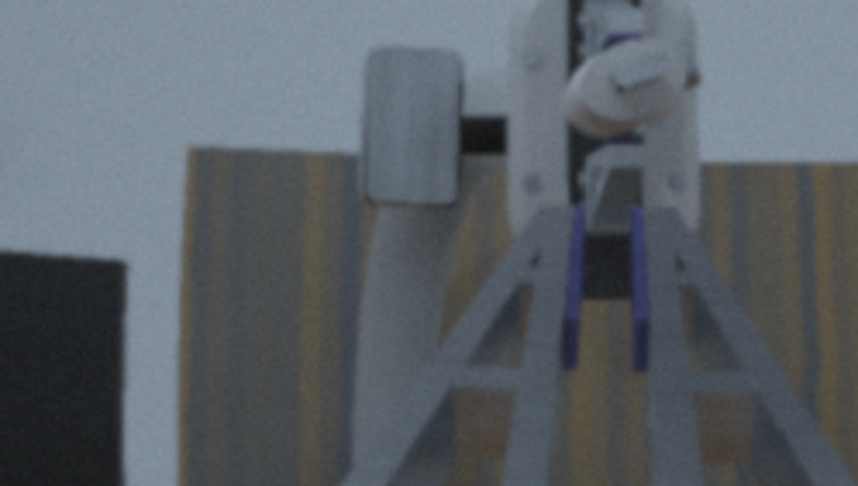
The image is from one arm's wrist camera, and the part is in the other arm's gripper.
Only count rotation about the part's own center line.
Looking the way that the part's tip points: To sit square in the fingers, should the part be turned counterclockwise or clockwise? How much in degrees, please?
Counterclockwise, 19°
